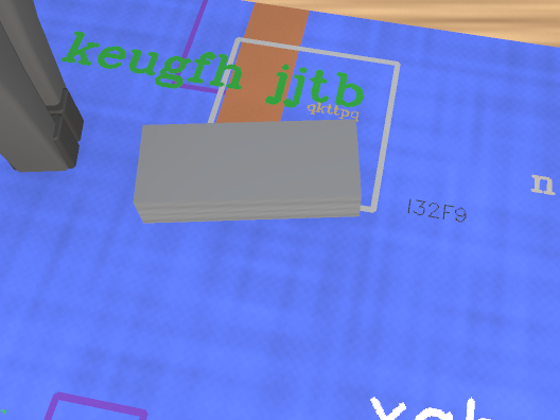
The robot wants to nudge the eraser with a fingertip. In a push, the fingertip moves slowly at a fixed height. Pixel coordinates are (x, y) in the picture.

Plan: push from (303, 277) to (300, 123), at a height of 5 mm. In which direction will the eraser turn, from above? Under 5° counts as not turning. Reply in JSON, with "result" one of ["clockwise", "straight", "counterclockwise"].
{"result": "counterclockwise"}
